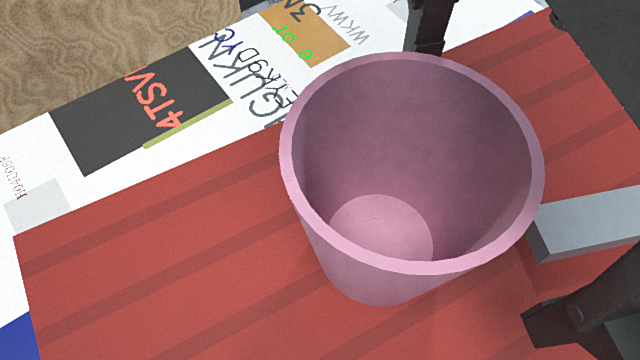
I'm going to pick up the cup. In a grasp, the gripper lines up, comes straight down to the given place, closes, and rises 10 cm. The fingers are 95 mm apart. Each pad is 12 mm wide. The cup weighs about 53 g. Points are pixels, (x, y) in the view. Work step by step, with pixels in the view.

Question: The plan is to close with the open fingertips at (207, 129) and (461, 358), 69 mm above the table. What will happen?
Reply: Way in: clear.
The fingers overlap it by 7 mm from their tips.
They meet a corner or a slope.
That's too steep for friction to hold.
Answer: It slips out as the fingers close.
